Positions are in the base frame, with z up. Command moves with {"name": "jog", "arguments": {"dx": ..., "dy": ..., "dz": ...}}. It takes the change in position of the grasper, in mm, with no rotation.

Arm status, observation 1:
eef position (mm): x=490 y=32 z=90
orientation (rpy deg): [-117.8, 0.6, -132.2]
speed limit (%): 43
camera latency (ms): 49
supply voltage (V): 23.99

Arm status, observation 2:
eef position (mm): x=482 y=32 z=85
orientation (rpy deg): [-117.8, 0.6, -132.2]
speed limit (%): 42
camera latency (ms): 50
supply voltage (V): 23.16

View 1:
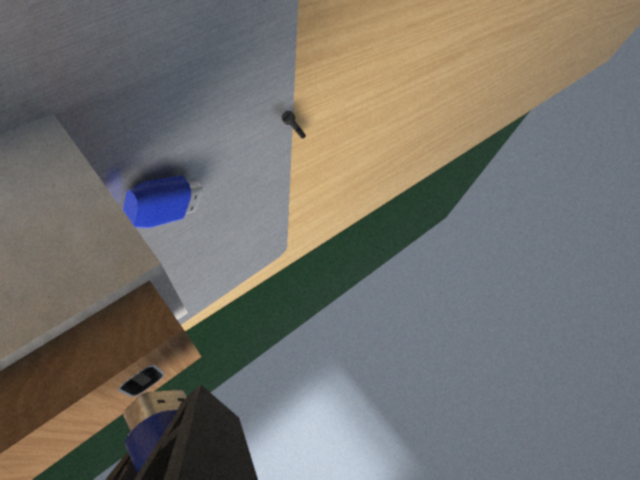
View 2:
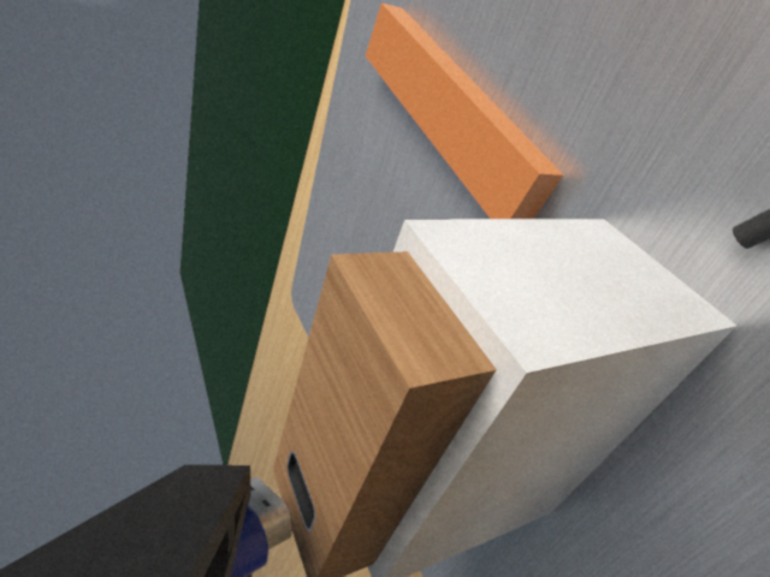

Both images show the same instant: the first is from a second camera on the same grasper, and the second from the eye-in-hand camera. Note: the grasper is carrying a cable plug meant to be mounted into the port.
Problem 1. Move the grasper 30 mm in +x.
{"name": "jog", "arguments": {"dx": 30, "dy": 0, "dz": 0}}
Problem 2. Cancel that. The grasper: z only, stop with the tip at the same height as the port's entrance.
{"name": "jog", "arguments": {"dx": 0, "dy": 0, "dz": -6}}
